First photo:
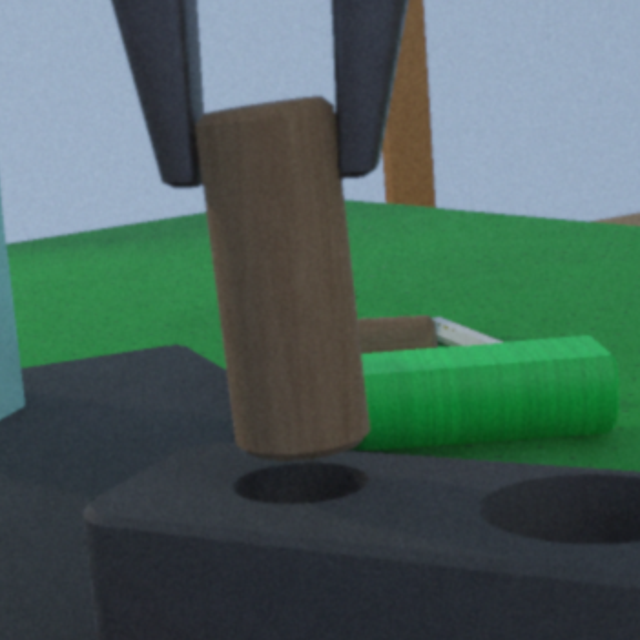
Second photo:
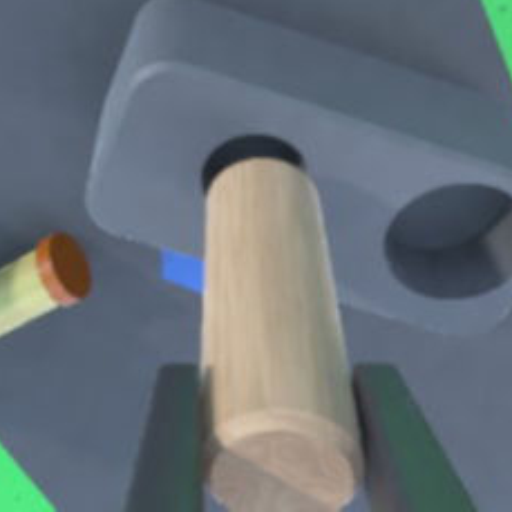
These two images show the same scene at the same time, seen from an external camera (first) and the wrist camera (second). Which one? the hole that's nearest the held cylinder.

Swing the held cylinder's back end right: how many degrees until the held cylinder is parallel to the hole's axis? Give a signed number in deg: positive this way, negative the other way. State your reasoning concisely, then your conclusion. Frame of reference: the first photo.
Leading end at (303, 444)
50 mm back along its center line: (273, 194)
If it were straight, that would be at (282, 193)
The difference has a component of 9.3 px left
At about 5.31 px/mm, that's 9.3 / 5.31 = 1.8 mm
Its back end leans asin(1.8 / 50) = 2° that way, so its leading end points right
Answer: 2

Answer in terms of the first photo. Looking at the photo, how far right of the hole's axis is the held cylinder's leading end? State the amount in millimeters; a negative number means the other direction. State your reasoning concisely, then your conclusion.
Leading end at (303, 444), hole at (300, 482)
Gap along the axis ≈ 7.8 mm
Pushed straight in, it lands at (306, 481)
Its miss has a component of 6.3 px right
Scale that way ≈ 5.09 px/mm
Offset = 6.3 / 5.09 = 1.2 mm
Answer: 1.2

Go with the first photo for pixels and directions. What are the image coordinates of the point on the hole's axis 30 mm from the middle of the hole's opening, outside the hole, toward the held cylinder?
(287, 336)

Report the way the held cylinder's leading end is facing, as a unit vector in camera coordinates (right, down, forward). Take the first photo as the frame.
[0.15, 0.97, 0.19]

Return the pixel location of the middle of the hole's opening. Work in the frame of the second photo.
(254, 179)

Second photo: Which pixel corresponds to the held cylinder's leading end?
(262, 199)

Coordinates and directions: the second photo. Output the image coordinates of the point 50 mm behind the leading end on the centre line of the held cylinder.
(275, 384)

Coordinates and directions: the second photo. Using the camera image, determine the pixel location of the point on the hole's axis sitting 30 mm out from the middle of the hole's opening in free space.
(265, 269)

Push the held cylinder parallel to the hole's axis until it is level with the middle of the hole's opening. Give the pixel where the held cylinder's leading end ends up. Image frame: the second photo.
(259, 178)
